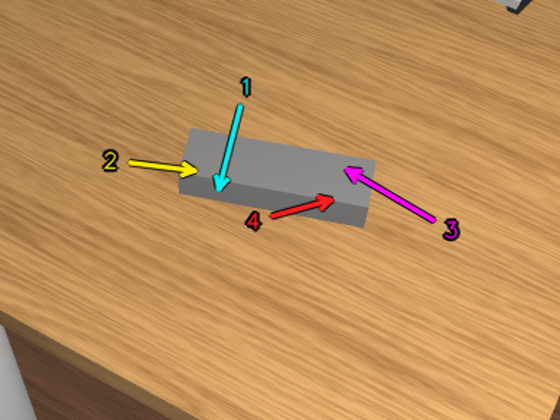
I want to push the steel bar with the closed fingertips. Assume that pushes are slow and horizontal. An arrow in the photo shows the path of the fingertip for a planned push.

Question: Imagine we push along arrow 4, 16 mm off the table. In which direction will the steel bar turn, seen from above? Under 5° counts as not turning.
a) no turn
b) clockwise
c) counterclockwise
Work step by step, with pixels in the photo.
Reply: The push goes from [272, 216] to [331, 199].
In the photo, it goes mostly right.
The center of mass is at [276, 177].
The push's line passes below the center of mass.
Pushing right, below the center of mass, turns it counterclockwise.
Answer: c
